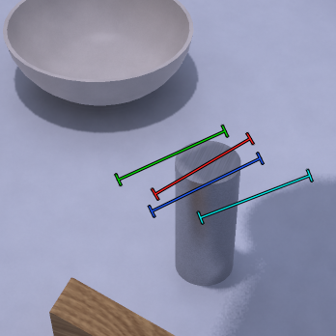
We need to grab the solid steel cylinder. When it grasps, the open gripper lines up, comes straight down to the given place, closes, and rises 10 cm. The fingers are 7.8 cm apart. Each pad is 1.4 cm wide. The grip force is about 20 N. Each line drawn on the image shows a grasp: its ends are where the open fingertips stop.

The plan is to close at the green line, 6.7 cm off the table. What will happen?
The fingers miss it, and close on air.
